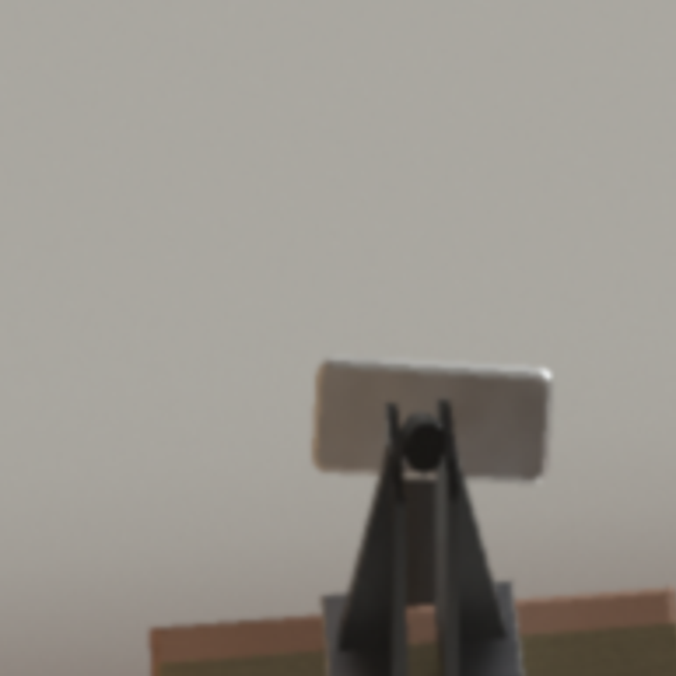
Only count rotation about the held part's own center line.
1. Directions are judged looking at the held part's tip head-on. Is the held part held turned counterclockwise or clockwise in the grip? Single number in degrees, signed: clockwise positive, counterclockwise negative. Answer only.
17

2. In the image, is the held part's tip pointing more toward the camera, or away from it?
toward
